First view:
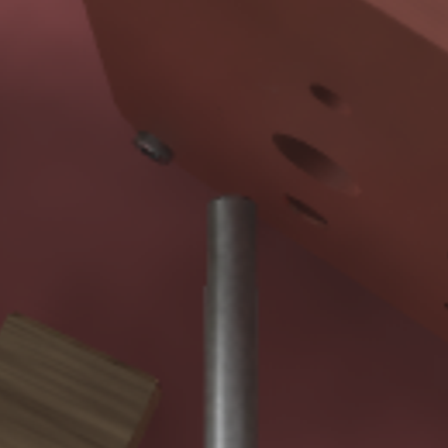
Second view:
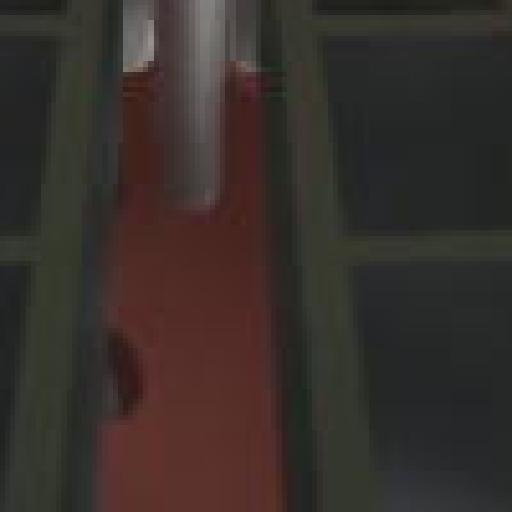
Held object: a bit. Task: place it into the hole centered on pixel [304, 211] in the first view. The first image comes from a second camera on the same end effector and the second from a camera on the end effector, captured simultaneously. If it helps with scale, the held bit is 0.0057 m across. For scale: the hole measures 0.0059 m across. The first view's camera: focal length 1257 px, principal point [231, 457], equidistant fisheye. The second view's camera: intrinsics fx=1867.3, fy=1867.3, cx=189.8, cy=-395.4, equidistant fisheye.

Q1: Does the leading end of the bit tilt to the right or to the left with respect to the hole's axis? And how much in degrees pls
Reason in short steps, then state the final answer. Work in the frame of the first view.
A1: Leading end at [231, 201]
20 mm back along its center line: [231, 376]
If it were straight, that would be at [131, 348]
The difference has a component of 98.5 px to the right
At about 9.11 px/mm, that's 98.5 / 9.11 = 10.8 mm
Its back end leans asin(10.8 / 20) = 33° that way, so its leading end points to the left
Answer: left, 33°
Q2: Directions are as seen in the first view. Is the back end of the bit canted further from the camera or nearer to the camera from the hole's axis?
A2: nearer
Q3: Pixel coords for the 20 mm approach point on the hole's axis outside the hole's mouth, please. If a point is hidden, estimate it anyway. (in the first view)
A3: [205, 358]
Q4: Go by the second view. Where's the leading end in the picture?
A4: [189, 189]
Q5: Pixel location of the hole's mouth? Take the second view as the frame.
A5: [99, 177]
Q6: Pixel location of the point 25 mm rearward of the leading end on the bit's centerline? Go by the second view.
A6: [189, 29]
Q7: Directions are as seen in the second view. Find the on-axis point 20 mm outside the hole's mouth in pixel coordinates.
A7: [223, 62]
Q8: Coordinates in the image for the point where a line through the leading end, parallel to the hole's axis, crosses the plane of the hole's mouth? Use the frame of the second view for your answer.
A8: [167, 208]
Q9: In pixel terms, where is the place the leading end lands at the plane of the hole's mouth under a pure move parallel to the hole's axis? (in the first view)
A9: [249, 174]
